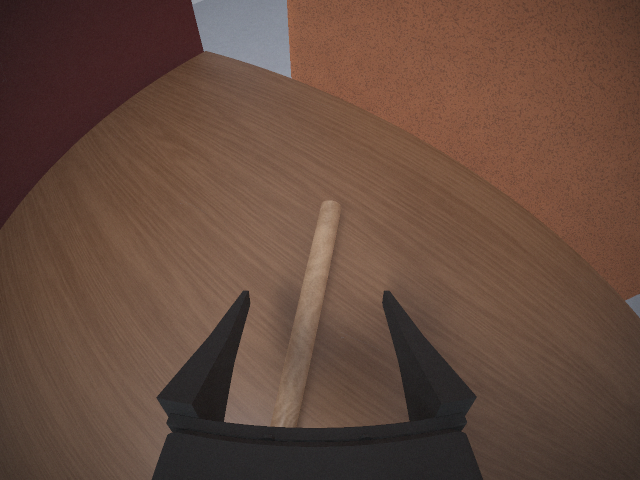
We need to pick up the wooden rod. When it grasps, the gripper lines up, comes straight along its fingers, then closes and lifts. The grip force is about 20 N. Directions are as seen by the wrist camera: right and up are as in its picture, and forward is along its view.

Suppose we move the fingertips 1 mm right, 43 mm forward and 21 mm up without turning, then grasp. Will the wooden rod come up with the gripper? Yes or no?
No
